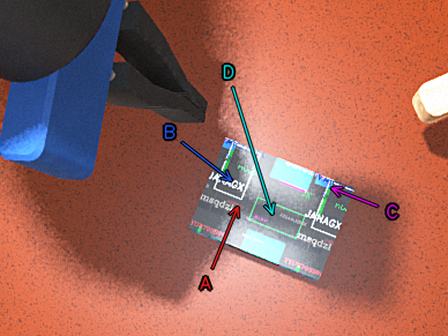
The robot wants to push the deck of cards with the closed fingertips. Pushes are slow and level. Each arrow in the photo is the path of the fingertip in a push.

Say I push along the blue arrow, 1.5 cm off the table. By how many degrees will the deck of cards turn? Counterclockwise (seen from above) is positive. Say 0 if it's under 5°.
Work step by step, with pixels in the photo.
The push goes from (182, 142) to (231, 180).
In the photo, it goes mostly right.
The center of mass is at (271, 210).
The push's line passes through the center of mass.
Pushing right, through the center of mass, slides it with almost no turn.
Answer: 0
